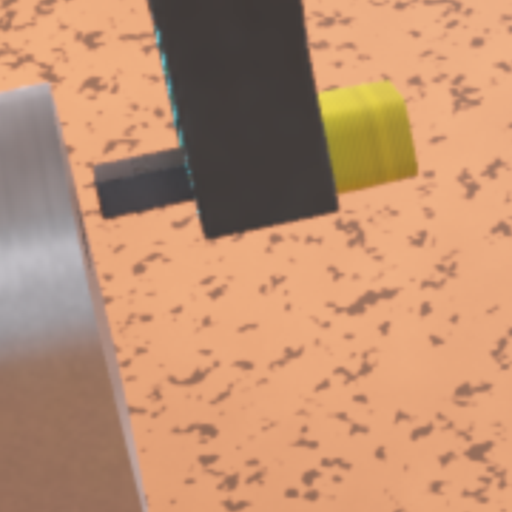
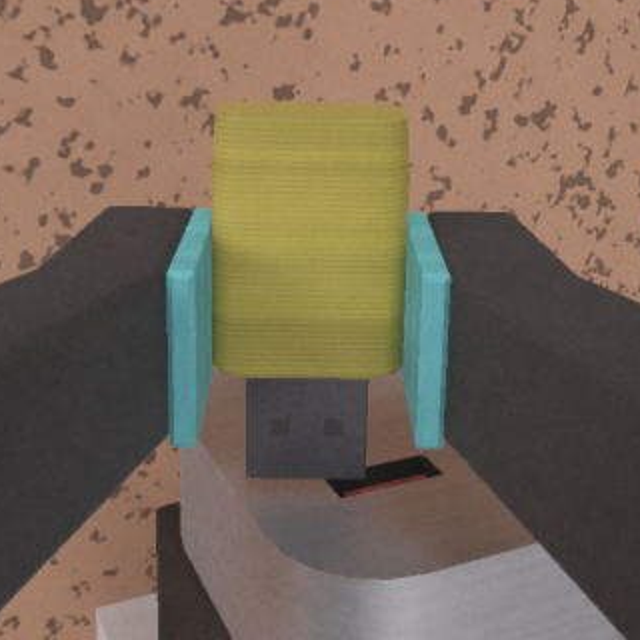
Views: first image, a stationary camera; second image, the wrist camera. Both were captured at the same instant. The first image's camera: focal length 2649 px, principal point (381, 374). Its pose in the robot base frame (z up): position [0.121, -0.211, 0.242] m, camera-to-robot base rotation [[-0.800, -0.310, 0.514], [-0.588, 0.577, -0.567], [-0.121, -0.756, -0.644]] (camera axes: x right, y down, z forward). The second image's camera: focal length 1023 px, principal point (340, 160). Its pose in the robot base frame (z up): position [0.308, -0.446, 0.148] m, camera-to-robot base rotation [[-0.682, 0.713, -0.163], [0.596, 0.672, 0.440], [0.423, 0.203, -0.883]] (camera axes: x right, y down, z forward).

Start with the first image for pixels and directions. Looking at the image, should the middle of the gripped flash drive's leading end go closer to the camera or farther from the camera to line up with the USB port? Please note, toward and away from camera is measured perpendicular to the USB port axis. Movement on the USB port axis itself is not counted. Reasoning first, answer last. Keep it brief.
The first image: tip at (97, 192), USB port at (84, 236)
The second image: tip at (306, 468), USB port at (383, 475)
Let g be the gap along the axis, d the offset away from the first image's camera, and s the offset downward in the first image
s ≈ -4.7 mm
In the first image it looks 2.6 mm out along the axis: 1.0 g + 0.03 d = 2.6
In the second image it looks -7.9 mm across the axis (right is positive): -0.99 d + 0.12 s = -7.9
Solving: g = 2.4 mm, d = 7.4 mm
Final answer: closer

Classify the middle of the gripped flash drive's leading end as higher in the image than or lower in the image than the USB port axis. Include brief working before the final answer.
Tip at (97, 192), USB port at (84, 236)
Gap along the axis ≈ 2.4 mm
Pushed straight in, it lands at (76, 196)
Its miss has a component of 40.2 px up in the image
Scale that way ≈ 8.6 px/mm
Offset = 40.2 / 8.6 = 4.7 mm
Final answer: higher

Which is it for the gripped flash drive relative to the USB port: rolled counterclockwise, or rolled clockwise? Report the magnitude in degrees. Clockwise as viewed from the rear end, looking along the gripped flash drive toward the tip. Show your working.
Across its tip, its midline runs from (92, 174) to (101, 210)
Matched to the USB port, that would run from (93, 177) to (100, 207)
So it's rolled about 24° clockwise
Final answer: clockwise, 24°
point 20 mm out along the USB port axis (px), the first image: (253, 199)
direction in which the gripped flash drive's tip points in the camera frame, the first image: [-0.97, 0.22, -0.07]
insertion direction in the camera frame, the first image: [-0.97, 0.22, -0.07]
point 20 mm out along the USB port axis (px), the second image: (389, 296)
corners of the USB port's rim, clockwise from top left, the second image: (321, 476), (422, 454), (444, 474), (340, 498)
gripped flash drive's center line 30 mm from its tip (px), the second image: (310, 183)
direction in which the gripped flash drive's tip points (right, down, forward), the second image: [-0.02, 0.98, 0.21]
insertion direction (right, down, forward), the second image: [-0.02, 0.98, 0.22]
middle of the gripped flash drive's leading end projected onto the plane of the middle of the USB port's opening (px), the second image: (305, 490)

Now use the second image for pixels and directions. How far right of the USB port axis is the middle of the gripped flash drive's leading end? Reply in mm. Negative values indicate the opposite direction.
-8.1

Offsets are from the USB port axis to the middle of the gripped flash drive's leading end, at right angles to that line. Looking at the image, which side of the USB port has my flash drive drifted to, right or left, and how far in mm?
Left, 8.1 mm
